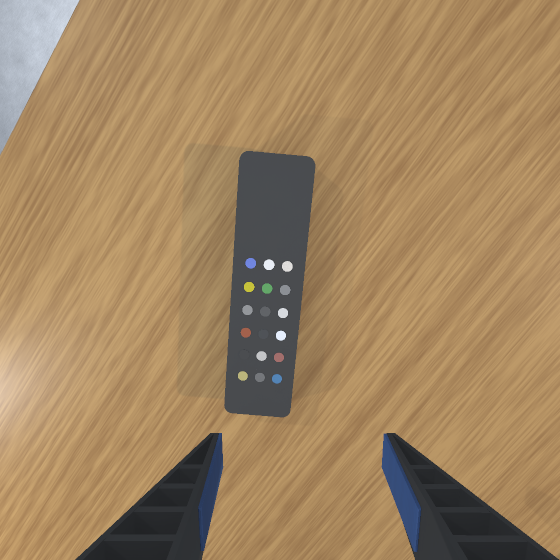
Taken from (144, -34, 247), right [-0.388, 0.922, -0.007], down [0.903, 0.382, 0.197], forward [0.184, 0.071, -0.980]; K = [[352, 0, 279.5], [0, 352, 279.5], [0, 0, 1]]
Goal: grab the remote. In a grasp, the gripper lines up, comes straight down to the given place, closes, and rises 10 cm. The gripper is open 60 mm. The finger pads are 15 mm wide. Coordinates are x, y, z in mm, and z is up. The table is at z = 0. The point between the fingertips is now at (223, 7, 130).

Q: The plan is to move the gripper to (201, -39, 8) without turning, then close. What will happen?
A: A finger hits the remote on the way in.

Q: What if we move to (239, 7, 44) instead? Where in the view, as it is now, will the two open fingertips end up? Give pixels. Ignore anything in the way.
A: (236, 378) and (332, 378)

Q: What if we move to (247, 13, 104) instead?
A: (224, 460) and (354, 460)

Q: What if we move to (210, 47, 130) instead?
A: (334, 459) and (493, 459)

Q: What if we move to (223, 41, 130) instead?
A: (306, 480) and (463, 480)

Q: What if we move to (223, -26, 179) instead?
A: (56, 542) and (314, 543)

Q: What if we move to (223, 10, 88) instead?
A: (241, 394) and (363, 394)
